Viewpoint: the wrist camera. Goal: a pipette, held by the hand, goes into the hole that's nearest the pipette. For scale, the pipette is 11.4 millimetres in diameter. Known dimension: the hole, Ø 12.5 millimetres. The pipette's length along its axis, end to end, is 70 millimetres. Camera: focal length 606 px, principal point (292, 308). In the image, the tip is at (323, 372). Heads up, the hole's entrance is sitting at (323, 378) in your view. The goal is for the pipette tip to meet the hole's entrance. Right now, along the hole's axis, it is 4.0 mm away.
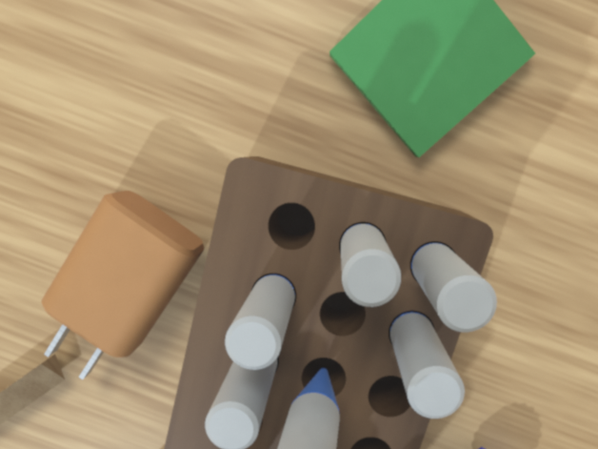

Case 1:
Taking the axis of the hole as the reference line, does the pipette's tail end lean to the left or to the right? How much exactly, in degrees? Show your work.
Tip at (323, 372)
30 mm back along its center line: (313, 419)
If it were straight, that would be at (320, 419)
The difference has a component of 7.0 px to the left
At about 4.47 px/mm, that's 7.0 / 4.47 = 1.6 mm
Its tail end leans asin(1.6 / 30) = 3° that way, so its tip points to the right
Answer: left, 3°

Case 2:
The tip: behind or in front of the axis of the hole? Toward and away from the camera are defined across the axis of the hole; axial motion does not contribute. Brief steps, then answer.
Tip at (323, 372), hole at (323, 378)
Gap along the axis ≈ 4.0 mm
Pushed straight in, it lands at (323, 367)
Its miss has a component of 11.2 px toward the viewer
Scale that way ≈ 3.38 px/mm
Offset = 11.2 / 3.38 = 3.3 mm
Answer: in front

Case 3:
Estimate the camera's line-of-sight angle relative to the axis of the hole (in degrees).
21°

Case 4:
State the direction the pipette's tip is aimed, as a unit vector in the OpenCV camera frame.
[0.12, -0.25, 0.96]

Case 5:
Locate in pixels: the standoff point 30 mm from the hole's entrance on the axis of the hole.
(321, 425)
